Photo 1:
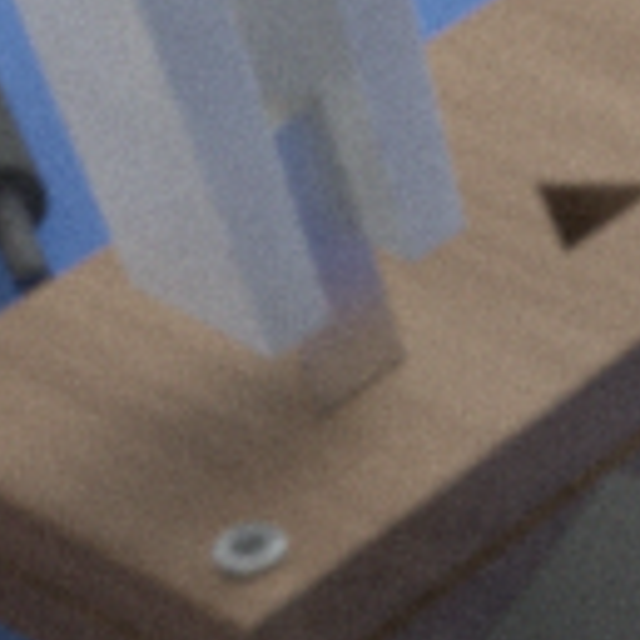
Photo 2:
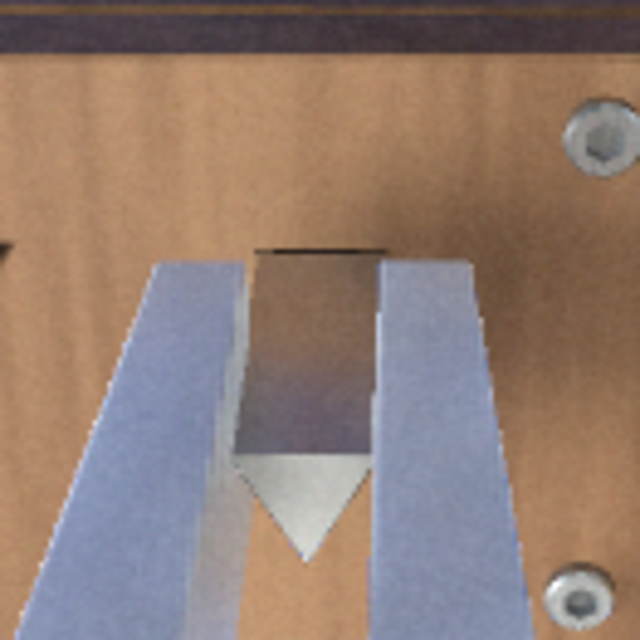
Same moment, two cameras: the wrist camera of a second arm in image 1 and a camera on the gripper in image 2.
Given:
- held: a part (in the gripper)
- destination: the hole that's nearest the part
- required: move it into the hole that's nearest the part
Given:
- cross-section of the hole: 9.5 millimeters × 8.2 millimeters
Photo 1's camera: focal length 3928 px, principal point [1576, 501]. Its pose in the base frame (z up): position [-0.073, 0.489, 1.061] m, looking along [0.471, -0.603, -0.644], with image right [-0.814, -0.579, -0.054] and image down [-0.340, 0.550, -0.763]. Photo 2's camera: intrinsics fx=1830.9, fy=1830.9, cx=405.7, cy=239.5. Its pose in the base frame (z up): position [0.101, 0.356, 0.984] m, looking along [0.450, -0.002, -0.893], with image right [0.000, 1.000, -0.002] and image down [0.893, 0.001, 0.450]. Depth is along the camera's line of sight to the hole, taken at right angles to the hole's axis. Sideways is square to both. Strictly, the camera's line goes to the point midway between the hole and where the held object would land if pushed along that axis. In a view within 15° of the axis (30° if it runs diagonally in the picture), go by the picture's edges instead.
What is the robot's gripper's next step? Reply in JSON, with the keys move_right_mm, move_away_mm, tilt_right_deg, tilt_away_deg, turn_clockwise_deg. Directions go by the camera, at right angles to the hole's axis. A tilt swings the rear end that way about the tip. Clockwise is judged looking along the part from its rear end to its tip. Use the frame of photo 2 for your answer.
{"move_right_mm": -0.1, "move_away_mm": 0.1, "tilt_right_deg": 0, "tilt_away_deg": 0, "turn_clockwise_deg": 0}
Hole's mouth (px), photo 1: [343, 376]
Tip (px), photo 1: [342, 376]
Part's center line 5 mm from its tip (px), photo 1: [326, 326]
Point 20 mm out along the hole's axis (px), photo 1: [277, 173]
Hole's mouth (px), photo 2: [322, 284]
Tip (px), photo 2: [323, 284]
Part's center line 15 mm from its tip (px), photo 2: [313, 397]
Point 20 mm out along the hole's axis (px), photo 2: [308, 440]
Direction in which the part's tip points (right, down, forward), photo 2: [0.00, -0.45, 0.89]
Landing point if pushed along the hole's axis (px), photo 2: [323, 283]
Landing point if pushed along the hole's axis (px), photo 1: [343, 377]
